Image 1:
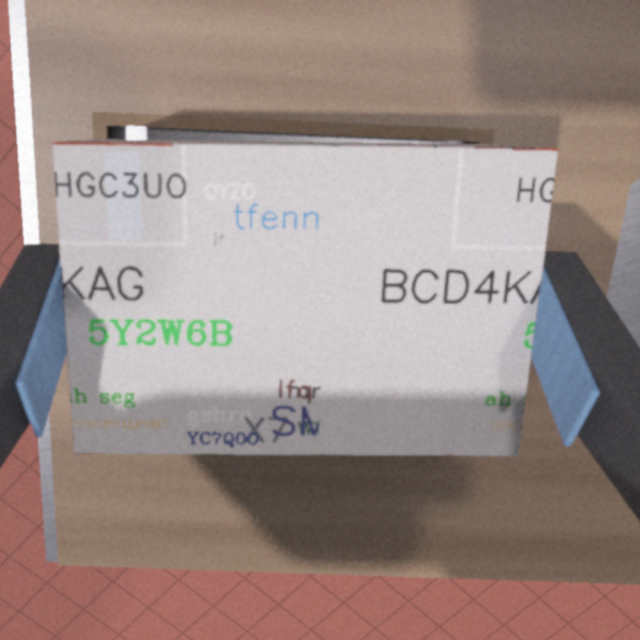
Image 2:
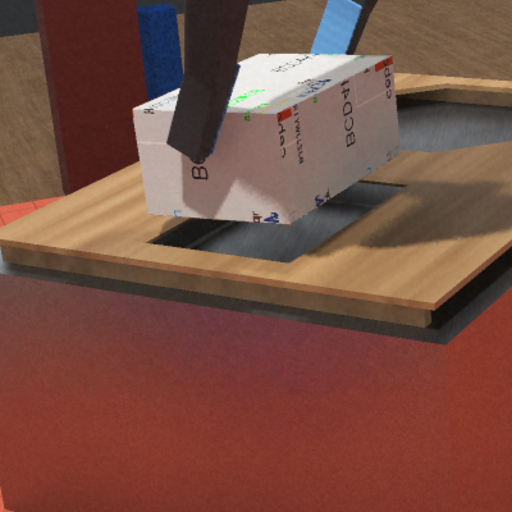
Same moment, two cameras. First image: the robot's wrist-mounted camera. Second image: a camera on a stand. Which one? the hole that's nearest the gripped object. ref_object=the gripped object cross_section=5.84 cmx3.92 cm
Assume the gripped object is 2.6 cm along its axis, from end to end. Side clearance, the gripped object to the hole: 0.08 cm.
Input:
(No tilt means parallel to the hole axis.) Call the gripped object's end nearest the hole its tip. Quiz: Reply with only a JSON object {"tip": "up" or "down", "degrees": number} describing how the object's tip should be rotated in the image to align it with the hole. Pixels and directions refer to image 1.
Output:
{"tip": "up", "degrees": 2}
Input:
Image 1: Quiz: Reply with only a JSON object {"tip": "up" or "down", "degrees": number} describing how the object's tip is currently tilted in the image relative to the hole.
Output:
{"tip": "down", "degrees": 2}
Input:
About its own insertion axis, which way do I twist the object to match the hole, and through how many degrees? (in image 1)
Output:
Clockwise, through 2 degrees.
